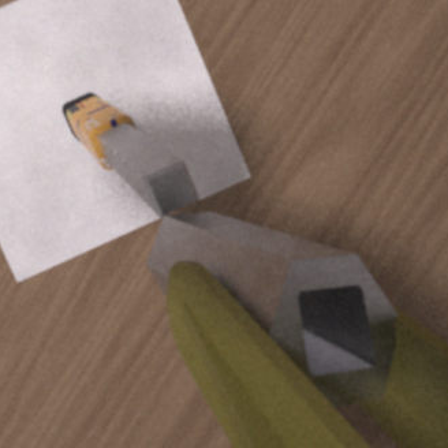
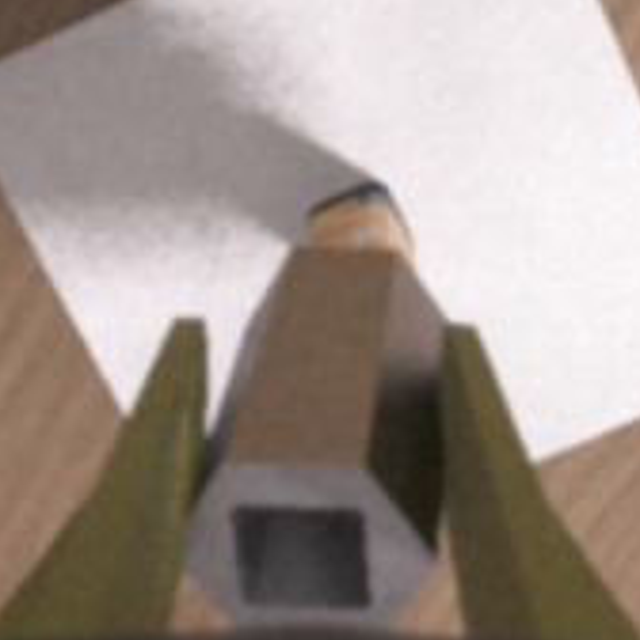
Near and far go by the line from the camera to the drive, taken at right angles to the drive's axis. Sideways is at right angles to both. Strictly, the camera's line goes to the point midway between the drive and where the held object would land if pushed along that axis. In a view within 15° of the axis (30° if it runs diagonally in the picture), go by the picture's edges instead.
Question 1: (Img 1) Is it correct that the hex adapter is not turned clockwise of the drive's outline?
No

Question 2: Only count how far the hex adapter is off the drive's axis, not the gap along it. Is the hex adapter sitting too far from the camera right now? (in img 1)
Yes

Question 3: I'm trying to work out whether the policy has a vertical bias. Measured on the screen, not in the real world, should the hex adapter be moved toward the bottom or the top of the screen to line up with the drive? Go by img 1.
Top

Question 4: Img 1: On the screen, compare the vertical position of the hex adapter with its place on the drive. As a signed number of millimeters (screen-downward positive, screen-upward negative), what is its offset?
+9.8 mm

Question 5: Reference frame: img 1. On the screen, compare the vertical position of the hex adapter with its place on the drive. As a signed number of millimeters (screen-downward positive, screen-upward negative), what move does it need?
-9.8 mm

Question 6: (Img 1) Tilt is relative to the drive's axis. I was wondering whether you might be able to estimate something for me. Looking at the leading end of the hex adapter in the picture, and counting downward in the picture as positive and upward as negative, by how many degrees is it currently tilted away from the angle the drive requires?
+15°

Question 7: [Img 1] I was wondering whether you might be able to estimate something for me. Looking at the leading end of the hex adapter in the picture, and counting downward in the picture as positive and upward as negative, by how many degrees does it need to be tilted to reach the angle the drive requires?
-15°
